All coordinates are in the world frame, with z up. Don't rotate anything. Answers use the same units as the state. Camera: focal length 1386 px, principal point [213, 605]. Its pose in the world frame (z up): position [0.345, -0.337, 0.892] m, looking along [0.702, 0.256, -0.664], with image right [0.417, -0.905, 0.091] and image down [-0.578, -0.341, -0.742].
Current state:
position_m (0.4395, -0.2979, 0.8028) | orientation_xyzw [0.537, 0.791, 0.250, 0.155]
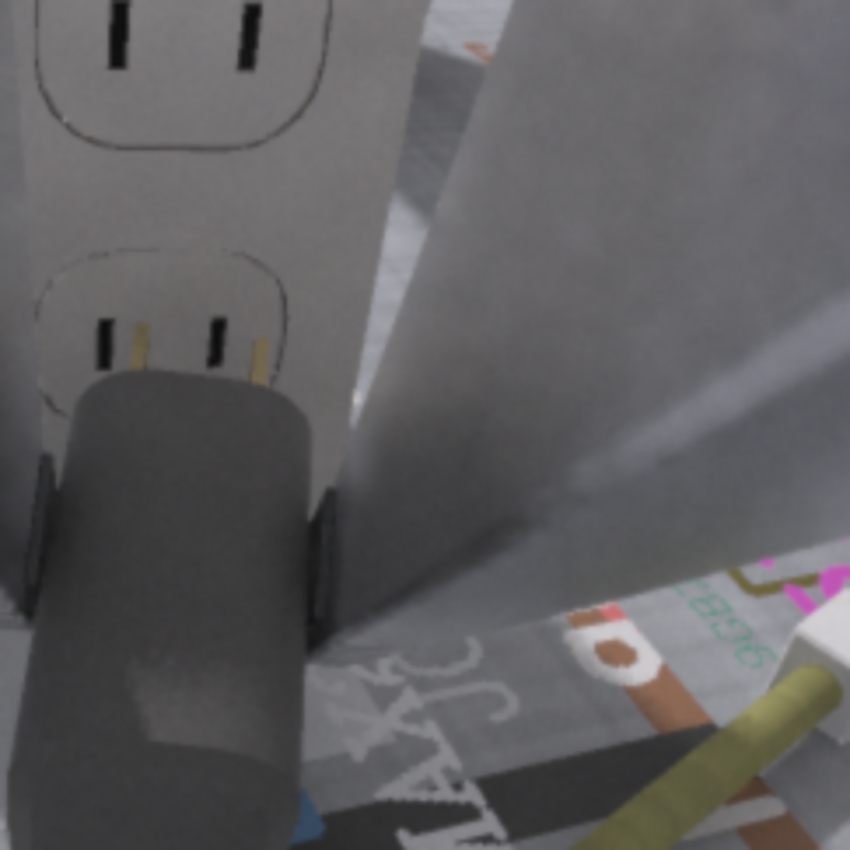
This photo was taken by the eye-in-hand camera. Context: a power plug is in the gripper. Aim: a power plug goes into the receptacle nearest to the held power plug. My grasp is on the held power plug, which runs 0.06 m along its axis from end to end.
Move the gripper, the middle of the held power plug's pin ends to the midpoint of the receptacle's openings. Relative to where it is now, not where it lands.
(0.0030, 0.0059, -0.0027)
